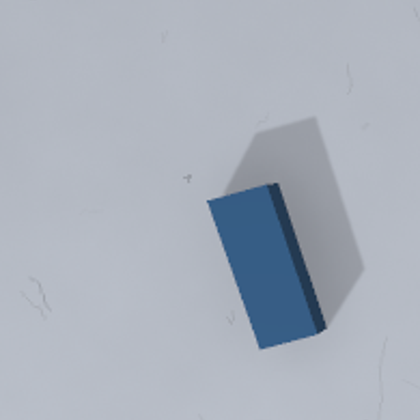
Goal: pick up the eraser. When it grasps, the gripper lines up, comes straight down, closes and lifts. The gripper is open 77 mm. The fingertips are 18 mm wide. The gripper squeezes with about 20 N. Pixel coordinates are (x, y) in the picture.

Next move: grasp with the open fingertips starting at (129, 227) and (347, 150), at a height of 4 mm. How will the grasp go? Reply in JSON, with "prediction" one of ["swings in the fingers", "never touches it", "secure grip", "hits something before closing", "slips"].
{"prediction": "secure grip"}
